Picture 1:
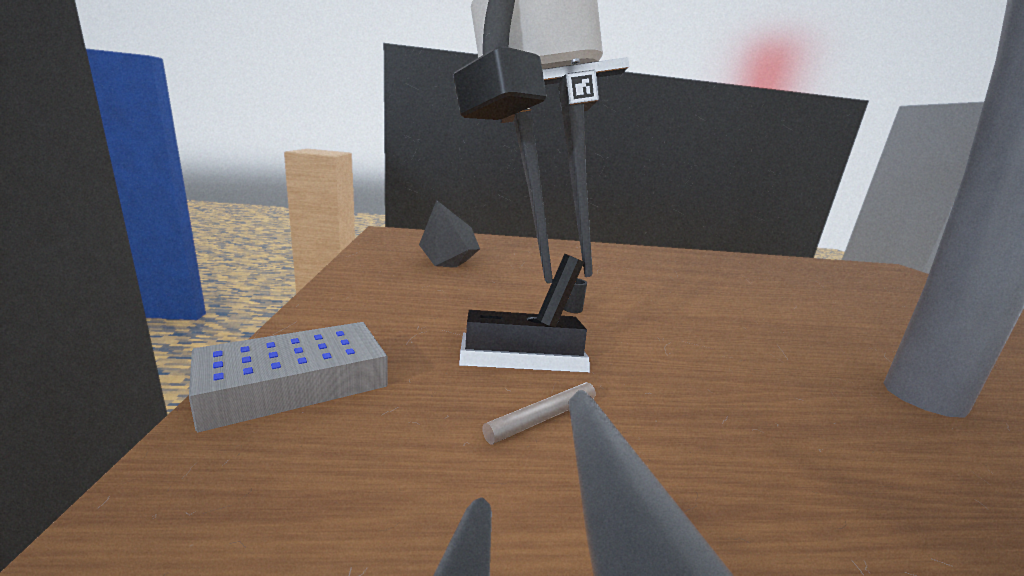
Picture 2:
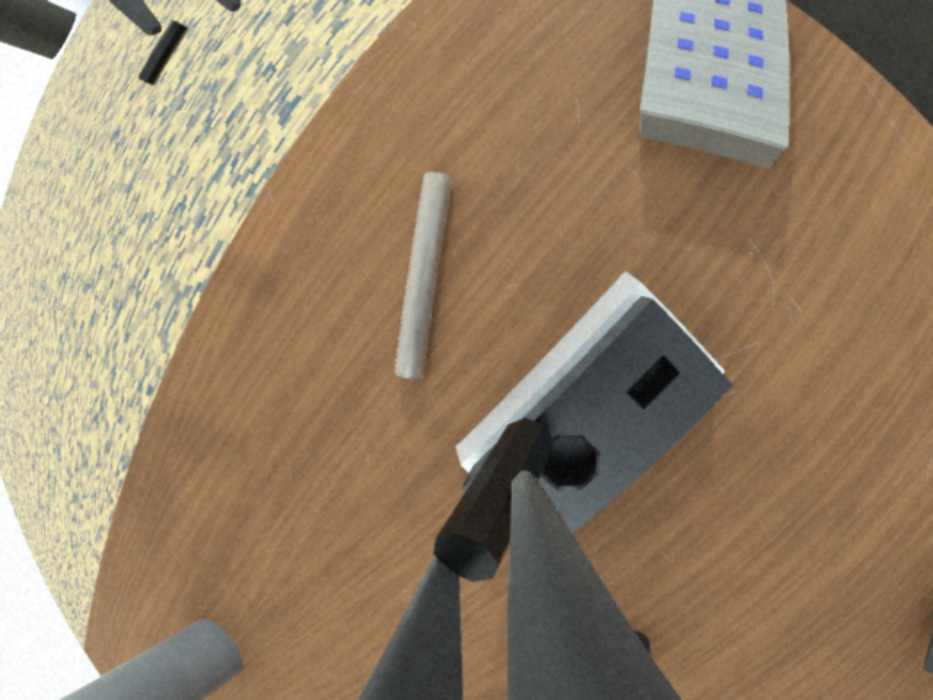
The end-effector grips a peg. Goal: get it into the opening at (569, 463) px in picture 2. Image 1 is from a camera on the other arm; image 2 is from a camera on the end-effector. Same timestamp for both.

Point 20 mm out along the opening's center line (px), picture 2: (569,495)

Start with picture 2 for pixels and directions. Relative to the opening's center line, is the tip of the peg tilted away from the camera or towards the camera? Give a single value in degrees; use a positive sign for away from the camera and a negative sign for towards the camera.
-14

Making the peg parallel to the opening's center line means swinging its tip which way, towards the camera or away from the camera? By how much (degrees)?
Away, 14°
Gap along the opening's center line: 2.4 mm
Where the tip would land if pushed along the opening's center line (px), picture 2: (529,437)

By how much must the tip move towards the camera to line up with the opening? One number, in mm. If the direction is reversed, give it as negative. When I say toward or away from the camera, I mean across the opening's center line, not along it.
-7.2

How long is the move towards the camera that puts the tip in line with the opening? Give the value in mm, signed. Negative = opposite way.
-7.2

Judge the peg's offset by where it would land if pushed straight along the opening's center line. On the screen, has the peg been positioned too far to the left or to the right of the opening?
It has been positioned too far to the left.

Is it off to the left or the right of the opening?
left
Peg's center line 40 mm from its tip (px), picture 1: (570,265)
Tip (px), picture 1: (546,322)
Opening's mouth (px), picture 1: (539,320)
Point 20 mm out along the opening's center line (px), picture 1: (542,291)
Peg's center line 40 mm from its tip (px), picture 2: (475,539)
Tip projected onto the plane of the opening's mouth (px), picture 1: (546,325)
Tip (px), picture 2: (528,440)
